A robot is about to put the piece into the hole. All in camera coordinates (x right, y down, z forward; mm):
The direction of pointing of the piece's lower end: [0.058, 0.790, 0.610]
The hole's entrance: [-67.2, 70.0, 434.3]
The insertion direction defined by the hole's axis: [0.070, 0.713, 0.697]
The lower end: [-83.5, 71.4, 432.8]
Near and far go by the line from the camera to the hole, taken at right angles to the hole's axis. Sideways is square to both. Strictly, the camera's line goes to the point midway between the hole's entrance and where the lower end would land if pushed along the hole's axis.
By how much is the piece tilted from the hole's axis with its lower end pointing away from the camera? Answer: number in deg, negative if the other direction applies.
-6

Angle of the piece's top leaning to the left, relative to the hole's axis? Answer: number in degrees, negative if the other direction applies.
-3

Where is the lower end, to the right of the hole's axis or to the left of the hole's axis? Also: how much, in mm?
16 mm left
